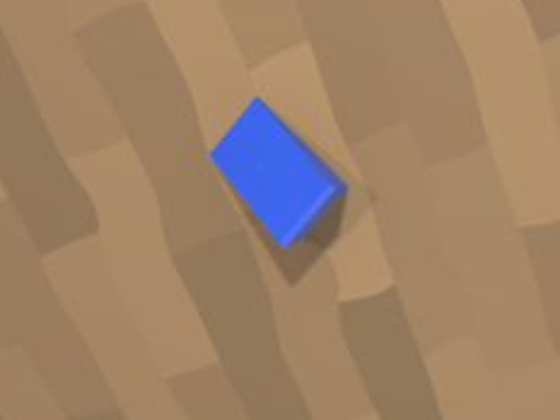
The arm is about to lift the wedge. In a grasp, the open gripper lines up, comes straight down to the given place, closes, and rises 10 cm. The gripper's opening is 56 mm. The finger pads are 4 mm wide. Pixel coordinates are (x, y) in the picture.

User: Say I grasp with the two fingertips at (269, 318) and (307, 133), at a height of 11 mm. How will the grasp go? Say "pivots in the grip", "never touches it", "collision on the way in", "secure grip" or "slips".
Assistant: secure grip
